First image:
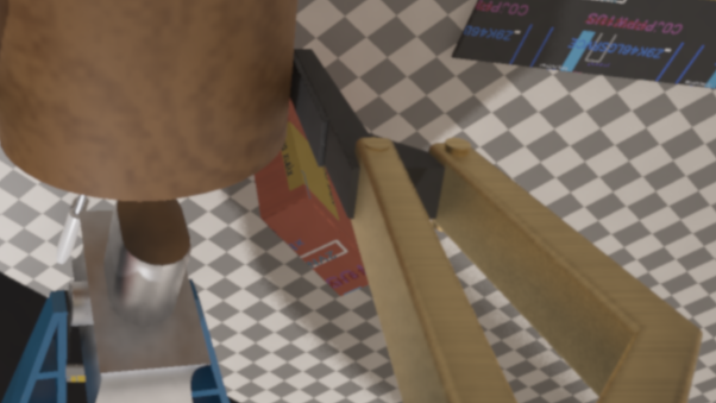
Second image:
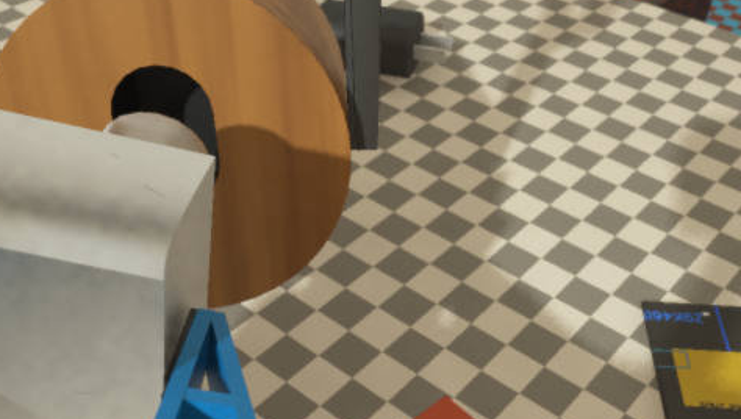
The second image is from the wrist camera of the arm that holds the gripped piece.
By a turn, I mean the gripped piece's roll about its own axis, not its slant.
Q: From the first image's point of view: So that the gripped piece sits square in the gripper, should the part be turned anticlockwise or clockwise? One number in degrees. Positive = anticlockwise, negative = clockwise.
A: 0
